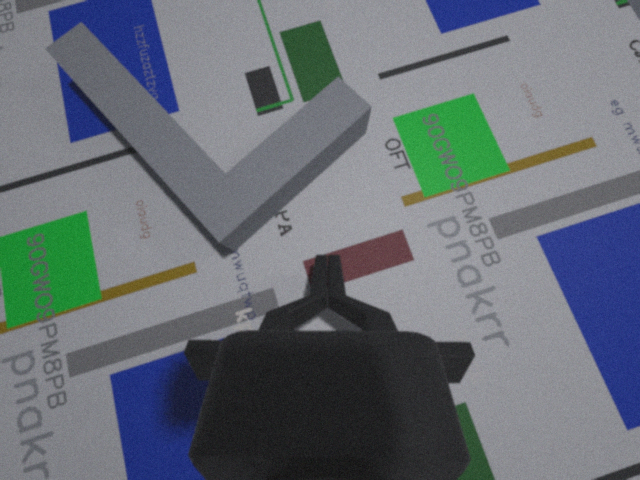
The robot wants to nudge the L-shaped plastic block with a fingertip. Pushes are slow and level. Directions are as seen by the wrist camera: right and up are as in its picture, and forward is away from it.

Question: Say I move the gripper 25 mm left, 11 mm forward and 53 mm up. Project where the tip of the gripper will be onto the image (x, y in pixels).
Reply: (279, 160)

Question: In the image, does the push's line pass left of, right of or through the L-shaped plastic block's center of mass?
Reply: Right of it

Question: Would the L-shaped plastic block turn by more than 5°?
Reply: Yes
